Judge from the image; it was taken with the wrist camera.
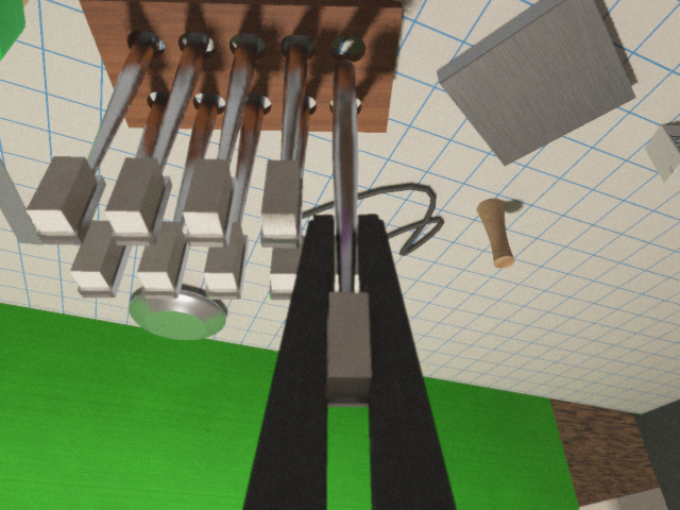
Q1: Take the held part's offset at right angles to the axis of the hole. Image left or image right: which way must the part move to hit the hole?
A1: Image right
